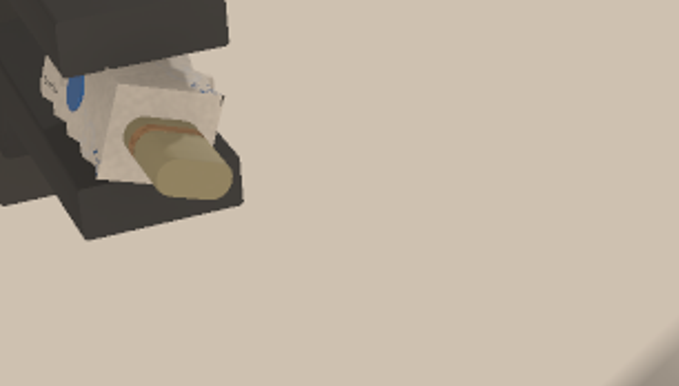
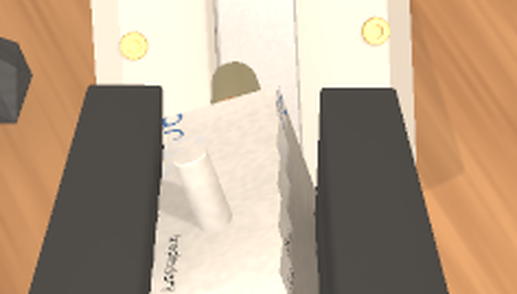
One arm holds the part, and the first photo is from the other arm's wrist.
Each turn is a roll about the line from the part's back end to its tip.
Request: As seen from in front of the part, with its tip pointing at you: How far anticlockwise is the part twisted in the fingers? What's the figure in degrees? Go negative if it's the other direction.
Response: -19
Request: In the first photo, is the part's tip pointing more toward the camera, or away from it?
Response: toward
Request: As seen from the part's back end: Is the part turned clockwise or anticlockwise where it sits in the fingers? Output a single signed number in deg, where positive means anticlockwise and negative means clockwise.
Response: 19
